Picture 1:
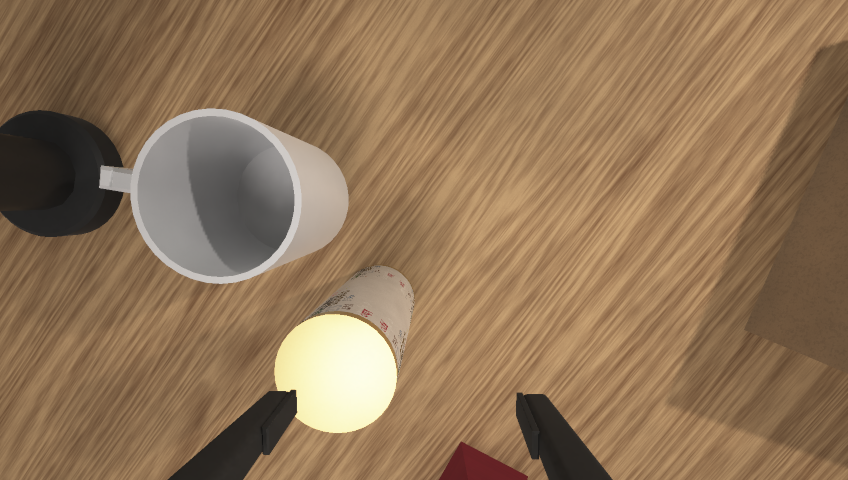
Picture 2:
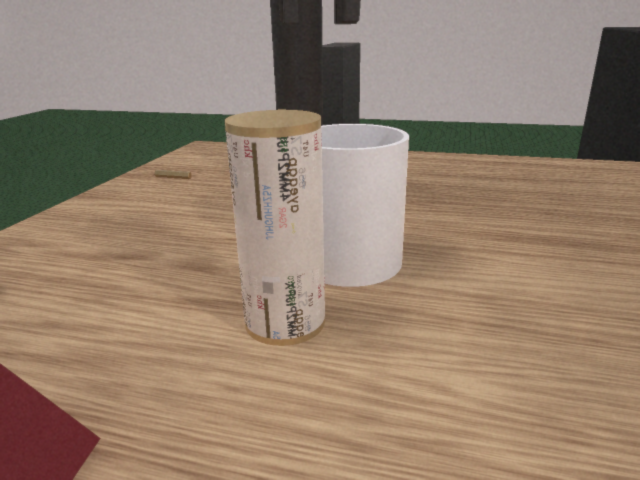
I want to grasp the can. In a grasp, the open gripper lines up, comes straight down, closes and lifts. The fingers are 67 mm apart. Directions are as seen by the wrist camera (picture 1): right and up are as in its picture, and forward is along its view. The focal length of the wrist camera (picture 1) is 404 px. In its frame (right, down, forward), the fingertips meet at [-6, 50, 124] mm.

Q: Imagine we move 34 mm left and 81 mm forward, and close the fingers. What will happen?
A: It's held firmly, and lifts cleanly.
